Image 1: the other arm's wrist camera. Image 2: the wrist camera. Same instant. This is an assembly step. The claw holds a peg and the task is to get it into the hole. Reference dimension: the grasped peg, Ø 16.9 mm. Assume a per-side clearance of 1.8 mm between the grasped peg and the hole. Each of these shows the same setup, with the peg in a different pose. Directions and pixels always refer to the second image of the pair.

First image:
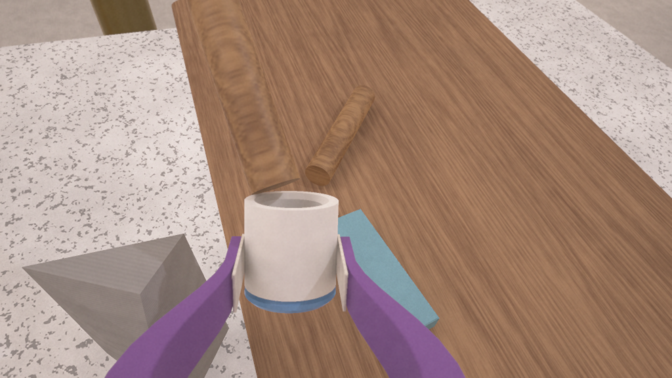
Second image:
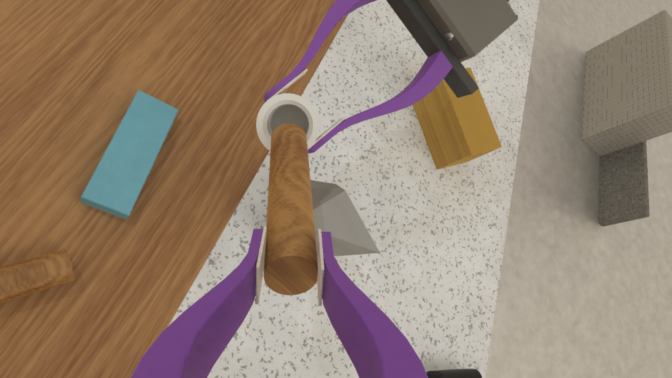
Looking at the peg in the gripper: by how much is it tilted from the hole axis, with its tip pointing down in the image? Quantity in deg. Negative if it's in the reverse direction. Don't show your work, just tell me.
-24

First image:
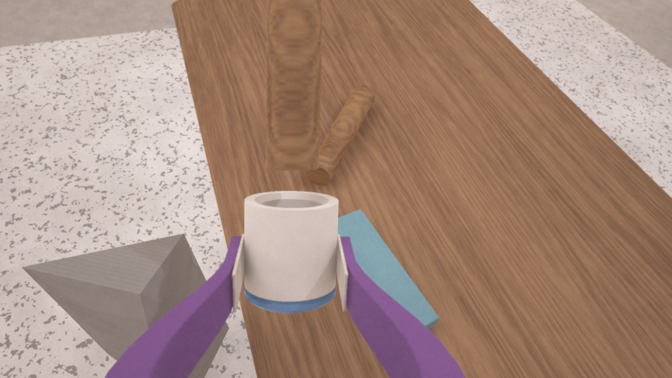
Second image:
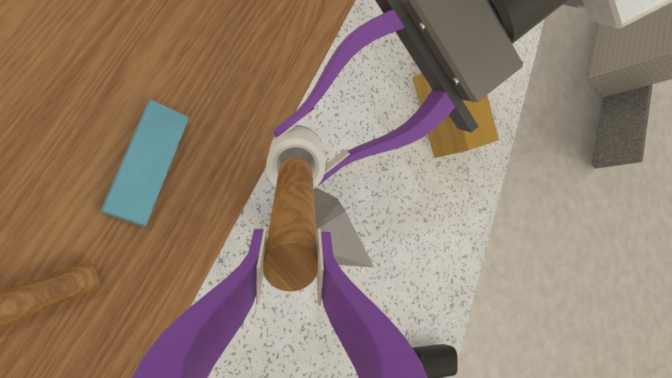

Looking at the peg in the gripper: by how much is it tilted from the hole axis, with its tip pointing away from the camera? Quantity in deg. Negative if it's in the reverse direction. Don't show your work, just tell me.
0
